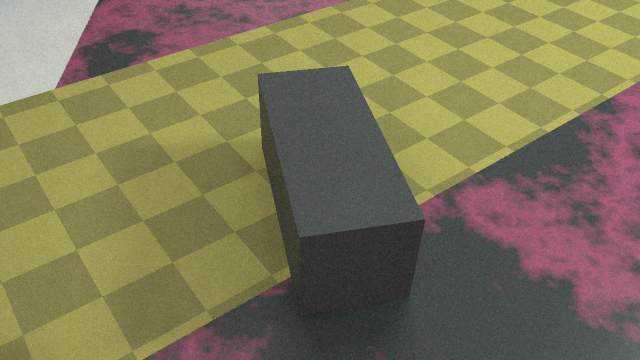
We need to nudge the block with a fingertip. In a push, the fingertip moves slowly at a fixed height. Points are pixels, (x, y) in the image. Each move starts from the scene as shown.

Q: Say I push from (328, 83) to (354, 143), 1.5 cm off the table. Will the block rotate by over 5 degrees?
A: Yes.

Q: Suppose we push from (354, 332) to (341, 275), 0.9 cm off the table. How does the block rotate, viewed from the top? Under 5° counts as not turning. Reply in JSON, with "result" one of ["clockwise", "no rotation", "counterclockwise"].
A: {"result": "no rotation"}

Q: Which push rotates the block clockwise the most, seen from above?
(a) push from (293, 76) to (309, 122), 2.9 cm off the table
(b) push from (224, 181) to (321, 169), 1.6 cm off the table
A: (b)

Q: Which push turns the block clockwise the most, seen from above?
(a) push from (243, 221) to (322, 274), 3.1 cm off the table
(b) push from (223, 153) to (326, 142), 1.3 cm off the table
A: (b)

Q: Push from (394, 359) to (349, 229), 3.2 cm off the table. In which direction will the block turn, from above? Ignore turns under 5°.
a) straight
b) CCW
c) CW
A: a

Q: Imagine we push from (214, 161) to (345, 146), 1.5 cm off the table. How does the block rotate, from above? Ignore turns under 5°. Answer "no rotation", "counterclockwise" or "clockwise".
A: clockwise

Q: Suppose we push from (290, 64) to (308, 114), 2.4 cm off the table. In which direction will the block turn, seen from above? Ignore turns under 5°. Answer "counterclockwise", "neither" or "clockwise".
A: neither

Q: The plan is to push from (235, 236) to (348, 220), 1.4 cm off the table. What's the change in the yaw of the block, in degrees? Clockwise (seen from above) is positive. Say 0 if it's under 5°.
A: -29

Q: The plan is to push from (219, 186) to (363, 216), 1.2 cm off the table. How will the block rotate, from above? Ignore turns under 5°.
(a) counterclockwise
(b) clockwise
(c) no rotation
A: a

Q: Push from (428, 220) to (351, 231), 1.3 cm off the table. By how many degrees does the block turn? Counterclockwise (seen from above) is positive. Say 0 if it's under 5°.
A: -24

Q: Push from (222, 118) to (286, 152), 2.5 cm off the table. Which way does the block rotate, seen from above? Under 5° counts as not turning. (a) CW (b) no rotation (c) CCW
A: a
